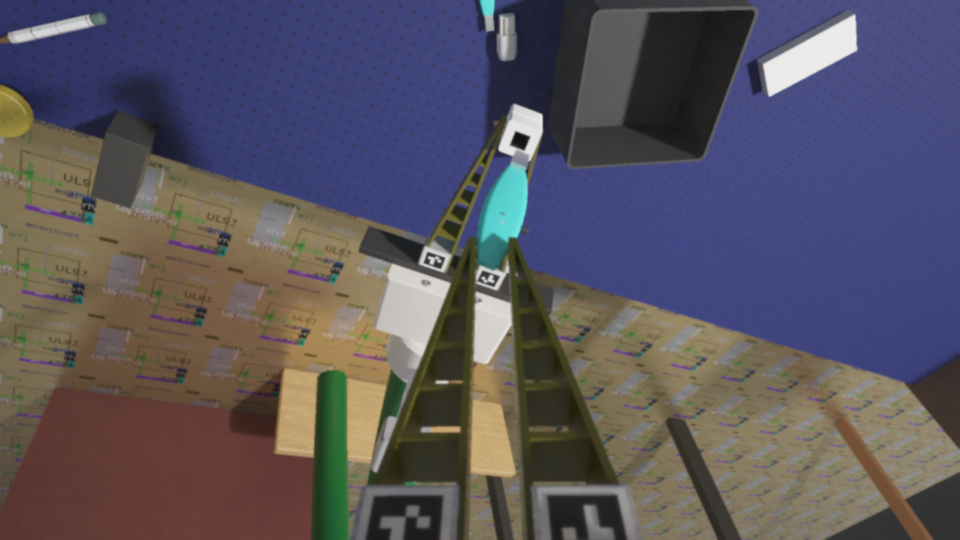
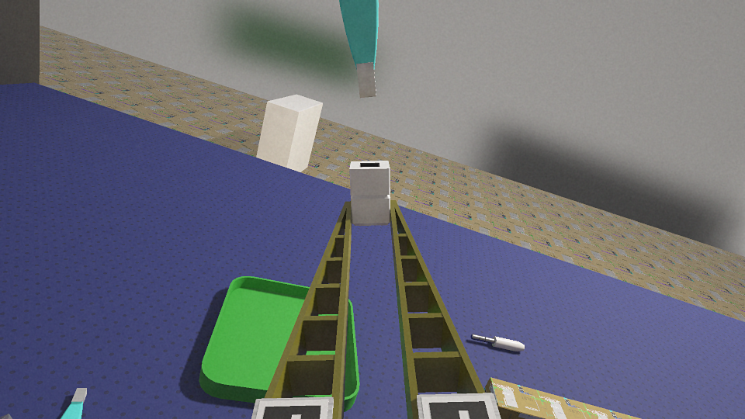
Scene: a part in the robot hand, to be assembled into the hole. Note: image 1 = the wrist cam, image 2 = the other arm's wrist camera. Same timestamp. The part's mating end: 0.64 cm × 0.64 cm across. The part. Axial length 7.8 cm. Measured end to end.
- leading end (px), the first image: [520, 158]
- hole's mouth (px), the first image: [520, 141]
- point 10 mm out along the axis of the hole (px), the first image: [519, 149]
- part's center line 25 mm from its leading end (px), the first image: [511, 185]
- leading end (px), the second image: [368, 96]
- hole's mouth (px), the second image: [369, 164]
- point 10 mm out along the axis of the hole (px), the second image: [369, 140]
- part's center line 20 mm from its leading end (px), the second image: [362, 42]
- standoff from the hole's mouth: 26.9 mm
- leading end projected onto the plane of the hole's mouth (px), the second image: [369, 163]
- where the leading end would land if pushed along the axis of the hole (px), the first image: [522, 134]
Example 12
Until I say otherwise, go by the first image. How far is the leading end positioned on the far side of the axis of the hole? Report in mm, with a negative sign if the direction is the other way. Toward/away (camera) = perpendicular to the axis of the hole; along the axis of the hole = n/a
-3.2
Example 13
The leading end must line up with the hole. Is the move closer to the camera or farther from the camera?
farther
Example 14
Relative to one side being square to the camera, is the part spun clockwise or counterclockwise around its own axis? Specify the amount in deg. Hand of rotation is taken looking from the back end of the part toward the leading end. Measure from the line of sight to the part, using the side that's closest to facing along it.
6 deg clockwise
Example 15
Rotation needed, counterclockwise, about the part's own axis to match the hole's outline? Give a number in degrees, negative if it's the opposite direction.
1
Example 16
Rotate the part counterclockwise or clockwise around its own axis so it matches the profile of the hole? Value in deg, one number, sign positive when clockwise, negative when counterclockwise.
-1
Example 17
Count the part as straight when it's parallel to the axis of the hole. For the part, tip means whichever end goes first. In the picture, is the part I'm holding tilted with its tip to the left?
No
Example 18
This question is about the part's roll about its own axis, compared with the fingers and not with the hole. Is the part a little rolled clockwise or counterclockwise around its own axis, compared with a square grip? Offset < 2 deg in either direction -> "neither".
clockwise
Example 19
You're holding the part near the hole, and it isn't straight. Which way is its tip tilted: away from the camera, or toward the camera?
toward
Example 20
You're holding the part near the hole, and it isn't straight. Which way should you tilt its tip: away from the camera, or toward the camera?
away
